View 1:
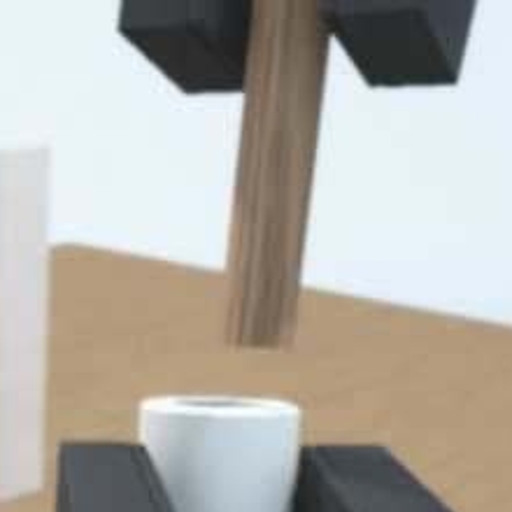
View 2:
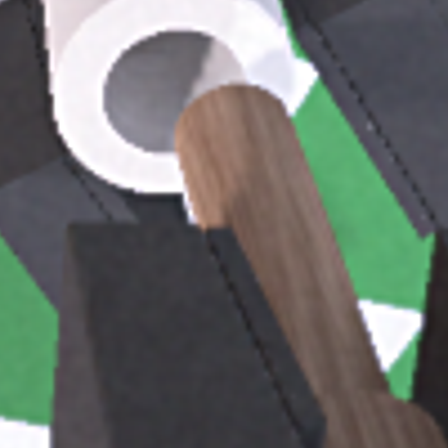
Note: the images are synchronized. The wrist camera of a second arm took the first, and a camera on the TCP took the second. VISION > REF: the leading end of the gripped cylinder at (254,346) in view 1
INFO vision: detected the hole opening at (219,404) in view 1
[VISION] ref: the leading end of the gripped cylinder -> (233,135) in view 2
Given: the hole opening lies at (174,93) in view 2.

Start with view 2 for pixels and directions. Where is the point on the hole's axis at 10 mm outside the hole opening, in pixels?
(187,167)
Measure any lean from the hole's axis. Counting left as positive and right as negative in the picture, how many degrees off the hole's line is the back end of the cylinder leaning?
-3°
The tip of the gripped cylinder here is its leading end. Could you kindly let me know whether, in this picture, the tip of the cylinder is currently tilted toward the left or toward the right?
The tip is tilted toward the left.
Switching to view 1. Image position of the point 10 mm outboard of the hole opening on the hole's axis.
(225,309)
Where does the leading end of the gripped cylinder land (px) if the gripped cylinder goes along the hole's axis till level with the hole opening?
(250,405)
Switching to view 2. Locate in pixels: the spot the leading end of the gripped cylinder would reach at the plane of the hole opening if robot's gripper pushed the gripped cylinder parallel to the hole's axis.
(223,90)
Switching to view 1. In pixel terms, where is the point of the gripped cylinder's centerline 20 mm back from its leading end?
(277,148)
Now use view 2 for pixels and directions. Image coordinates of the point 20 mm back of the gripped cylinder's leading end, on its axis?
(285,298)
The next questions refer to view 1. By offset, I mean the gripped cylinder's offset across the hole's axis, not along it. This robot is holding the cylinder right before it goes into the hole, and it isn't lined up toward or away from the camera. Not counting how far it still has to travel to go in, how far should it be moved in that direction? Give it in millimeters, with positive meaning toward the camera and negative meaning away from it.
-0.8 mm
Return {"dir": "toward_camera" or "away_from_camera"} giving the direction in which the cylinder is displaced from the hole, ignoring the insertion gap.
{"dir": "toward_camera"}
